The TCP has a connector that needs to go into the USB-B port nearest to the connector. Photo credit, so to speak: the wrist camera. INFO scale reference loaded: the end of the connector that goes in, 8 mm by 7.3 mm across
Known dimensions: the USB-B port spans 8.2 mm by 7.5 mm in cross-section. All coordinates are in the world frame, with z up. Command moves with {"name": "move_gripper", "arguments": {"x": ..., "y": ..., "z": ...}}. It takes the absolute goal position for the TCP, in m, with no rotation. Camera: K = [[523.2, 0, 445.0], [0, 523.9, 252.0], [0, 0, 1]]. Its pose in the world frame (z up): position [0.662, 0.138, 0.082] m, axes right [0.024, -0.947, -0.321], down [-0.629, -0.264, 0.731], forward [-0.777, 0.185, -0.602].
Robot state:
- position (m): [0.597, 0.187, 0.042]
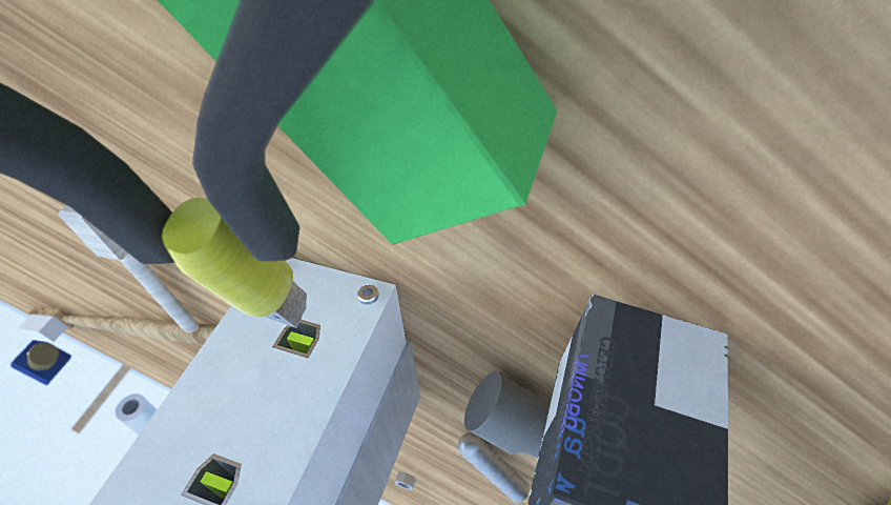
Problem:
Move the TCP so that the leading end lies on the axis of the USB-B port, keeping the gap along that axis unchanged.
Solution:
{"name": "move_gripper", "arguments": {"x": 0.597, "y": 0.193, "z": 0.038}}

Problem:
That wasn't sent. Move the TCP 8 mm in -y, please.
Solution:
{"name": "move_gripper", "arguments": {"x": 0.597, "y": 0.179, "z": 0.042}}
